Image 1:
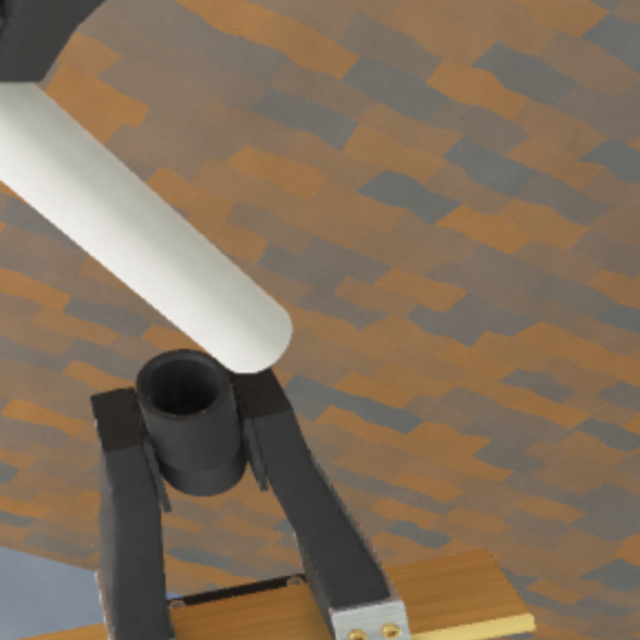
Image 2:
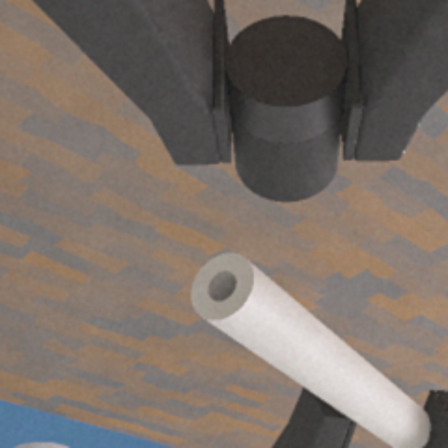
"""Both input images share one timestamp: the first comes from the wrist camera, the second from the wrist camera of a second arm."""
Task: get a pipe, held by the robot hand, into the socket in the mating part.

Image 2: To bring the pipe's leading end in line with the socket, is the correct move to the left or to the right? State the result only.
Right
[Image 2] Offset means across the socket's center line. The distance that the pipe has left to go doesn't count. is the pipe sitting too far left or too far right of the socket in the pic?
too far left
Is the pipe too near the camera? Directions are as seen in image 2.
Yes
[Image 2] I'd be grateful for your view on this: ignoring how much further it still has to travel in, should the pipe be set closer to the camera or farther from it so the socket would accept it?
farther
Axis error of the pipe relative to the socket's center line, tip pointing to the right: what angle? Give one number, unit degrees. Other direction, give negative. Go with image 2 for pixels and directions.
-27
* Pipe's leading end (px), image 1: (254, 337)
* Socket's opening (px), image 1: (181, 383)
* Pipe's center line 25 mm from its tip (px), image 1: (180, 273)
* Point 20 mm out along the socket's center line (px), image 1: (167, 326)
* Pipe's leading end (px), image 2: (222, 286)
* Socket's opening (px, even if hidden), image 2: (286, 158)
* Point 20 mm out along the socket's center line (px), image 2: (286, 210)
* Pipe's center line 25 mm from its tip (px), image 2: (273, 325)
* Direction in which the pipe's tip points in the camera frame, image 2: [-0.47, -0.44, -0.77]
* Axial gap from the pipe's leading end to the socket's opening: 0.0272 m
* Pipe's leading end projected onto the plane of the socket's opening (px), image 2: (212, 223)
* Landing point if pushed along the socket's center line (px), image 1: (269, 420)
